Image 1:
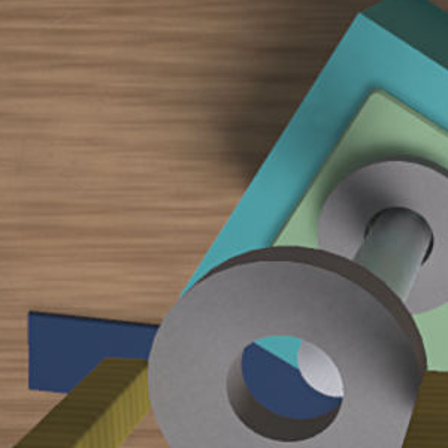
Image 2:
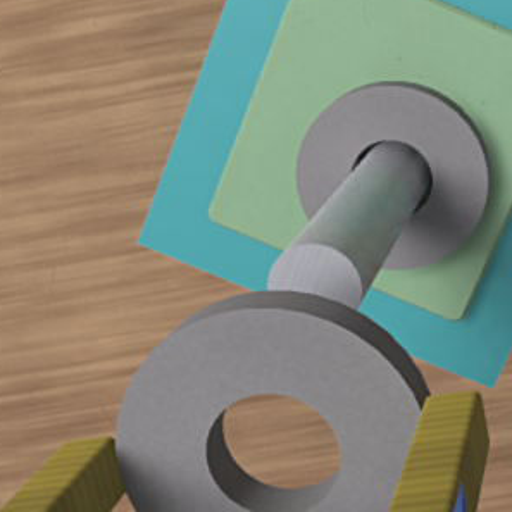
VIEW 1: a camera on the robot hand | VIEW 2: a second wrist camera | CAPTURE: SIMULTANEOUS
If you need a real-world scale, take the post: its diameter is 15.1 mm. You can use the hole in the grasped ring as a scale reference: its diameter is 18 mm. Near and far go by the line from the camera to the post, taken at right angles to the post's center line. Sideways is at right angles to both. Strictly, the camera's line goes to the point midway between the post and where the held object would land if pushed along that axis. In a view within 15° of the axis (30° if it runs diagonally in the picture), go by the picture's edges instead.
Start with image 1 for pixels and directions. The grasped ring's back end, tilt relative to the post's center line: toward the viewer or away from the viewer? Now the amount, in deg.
0.0 degrees
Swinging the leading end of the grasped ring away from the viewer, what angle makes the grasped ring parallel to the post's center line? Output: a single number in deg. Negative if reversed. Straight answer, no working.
0.0
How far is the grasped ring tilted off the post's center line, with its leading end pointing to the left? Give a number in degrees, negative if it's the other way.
0.0
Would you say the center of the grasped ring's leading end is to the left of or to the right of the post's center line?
left
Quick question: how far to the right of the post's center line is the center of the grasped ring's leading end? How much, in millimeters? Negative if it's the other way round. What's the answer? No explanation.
-5.5
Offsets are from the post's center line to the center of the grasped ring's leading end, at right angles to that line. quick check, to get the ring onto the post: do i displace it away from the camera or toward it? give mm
away from the camera, 10.2 mm
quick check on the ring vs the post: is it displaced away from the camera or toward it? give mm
toward the camera, 10.2 mm
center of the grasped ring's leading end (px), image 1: [297, 368]
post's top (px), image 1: [337, 360]
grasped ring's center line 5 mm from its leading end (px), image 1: [284, 389]
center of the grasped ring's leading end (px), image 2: [287, 430]
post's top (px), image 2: [314, 288]
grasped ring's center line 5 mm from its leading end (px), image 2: [273, 455]
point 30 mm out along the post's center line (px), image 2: [229, 409]
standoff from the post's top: 18.3 mm
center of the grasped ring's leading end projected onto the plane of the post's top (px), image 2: [330, 355]
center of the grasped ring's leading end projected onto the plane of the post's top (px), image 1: [334, 303]
